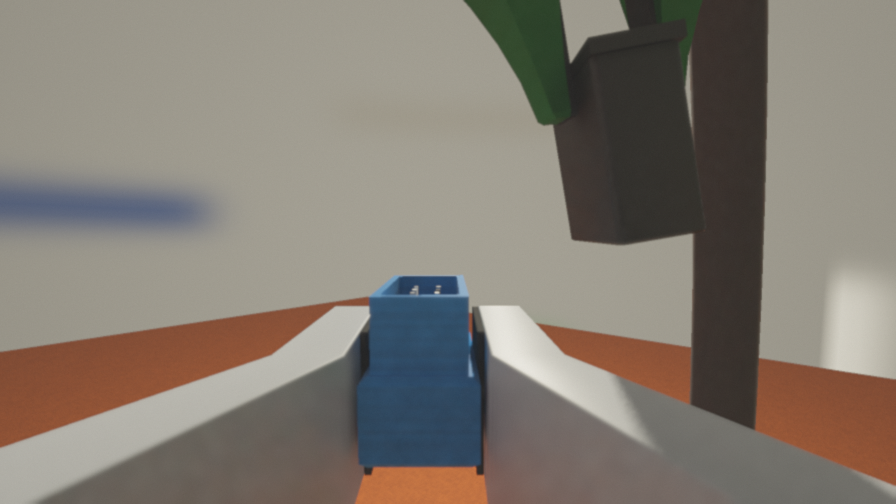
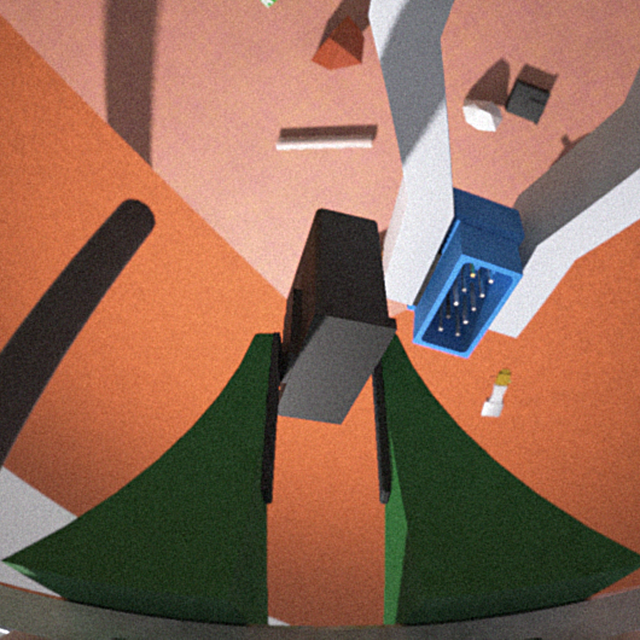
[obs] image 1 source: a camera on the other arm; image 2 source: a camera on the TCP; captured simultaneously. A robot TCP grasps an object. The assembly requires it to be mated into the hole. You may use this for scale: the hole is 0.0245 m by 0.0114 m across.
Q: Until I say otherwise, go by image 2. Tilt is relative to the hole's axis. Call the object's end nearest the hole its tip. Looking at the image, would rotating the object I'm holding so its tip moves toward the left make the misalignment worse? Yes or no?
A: Yes
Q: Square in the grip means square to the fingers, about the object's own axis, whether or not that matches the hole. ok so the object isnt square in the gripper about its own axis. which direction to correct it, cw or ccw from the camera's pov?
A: ccw
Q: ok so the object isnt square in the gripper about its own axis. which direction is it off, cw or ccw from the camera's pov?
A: cw
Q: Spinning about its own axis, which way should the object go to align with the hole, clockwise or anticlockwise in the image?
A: It should go anticlockwise.
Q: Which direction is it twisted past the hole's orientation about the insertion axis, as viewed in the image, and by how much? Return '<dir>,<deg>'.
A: clockwise,2
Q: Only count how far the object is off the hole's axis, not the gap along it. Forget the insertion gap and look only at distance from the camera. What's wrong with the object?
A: Too close to the camera.
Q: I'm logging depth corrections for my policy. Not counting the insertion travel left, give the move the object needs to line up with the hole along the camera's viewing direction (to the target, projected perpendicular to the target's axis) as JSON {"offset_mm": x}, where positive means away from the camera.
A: {"offset_mm": 16.3}
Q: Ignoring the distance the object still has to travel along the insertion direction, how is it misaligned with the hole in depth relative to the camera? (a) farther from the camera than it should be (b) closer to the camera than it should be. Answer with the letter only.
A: b
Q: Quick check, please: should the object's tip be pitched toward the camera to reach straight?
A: No
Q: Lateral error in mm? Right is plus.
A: -27.3 mm
